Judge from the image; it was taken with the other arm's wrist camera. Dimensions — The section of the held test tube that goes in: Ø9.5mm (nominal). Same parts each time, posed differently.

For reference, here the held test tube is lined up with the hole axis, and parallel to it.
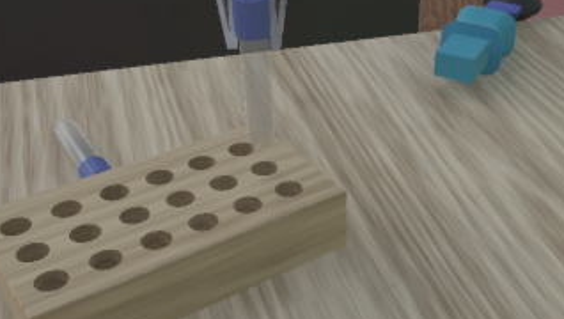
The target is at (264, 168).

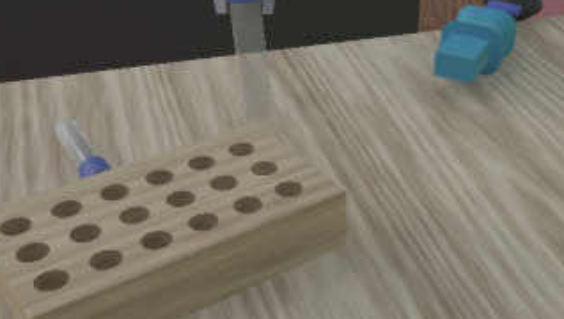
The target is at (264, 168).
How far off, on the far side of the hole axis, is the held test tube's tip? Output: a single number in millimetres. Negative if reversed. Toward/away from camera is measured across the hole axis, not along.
-5
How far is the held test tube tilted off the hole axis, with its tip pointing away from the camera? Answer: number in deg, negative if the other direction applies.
0
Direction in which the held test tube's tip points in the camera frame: [0.00, 0.79, 0.62]

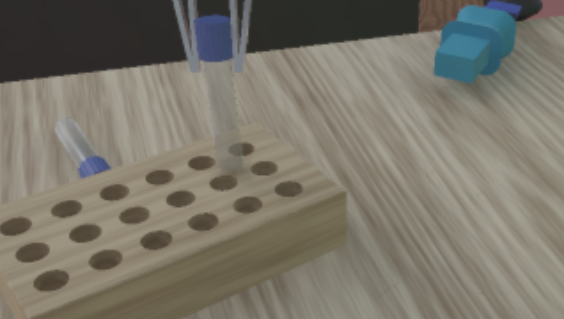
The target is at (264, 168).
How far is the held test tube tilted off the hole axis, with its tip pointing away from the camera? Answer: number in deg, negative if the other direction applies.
-8
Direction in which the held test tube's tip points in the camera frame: [0.01, 0.86, 0.51]

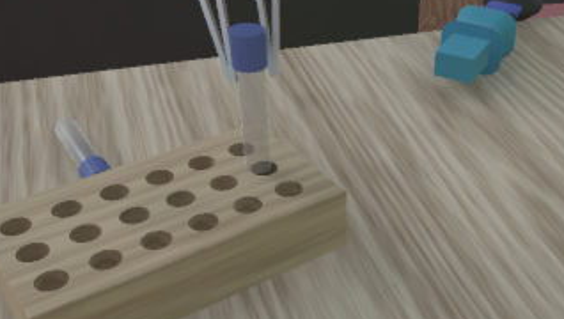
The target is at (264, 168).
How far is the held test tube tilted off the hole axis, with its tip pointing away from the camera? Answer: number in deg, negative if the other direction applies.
0
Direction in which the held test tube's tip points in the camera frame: [-0.03, 0.79, 0.62]

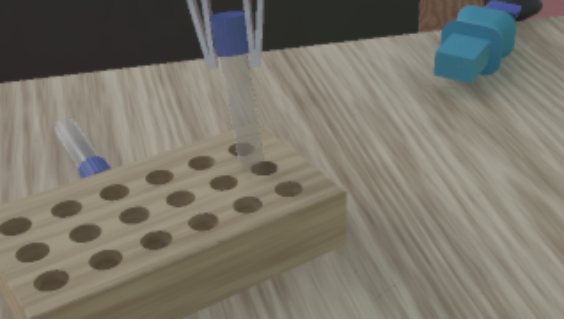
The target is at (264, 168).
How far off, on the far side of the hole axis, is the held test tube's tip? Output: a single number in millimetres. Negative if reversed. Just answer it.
2
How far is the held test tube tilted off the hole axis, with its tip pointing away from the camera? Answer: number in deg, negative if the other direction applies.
-11
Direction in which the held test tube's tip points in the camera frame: [0.07, 0.88, 0.48]

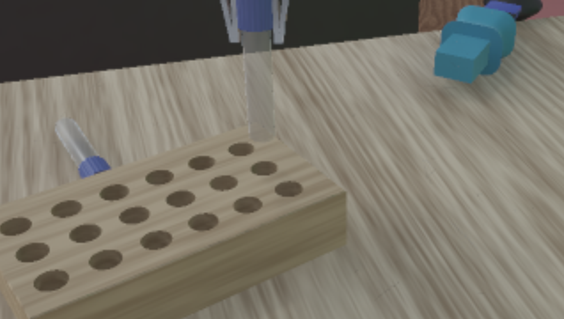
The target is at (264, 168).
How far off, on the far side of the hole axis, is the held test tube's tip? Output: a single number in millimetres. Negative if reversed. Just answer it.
2
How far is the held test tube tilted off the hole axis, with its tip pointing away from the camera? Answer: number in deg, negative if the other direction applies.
-5
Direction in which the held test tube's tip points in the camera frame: [-0.04, 0.83, 0.55]

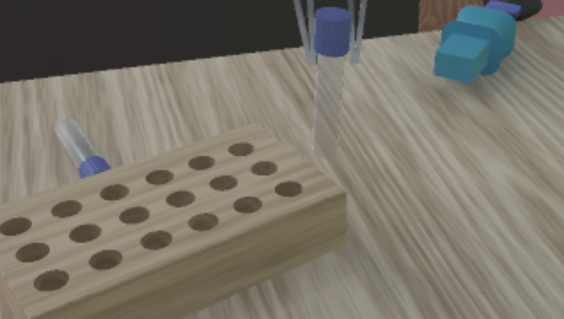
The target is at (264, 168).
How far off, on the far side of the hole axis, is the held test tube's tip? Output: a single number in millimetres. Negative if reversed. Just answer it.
1
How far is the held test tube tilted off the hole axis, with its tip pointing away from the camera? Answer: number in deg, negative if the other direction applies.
1
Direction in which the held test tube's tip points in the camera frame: [-0.10, 0.78, 0.62]

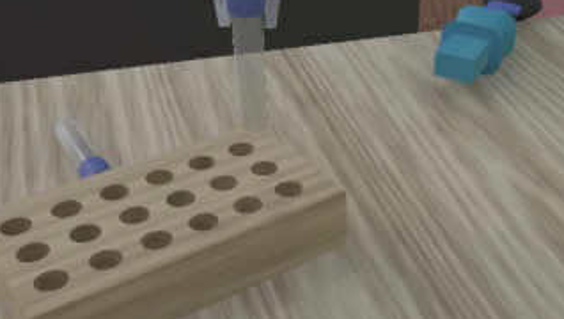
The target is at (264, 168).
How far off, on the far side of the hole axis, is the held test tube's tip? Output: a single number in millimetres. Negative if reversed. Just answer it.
-8
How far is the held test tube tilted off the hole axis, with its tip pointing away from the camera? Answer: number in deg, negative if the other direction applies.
1
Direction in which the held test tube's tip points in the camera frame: [-0.06, 0.77, 0.63]
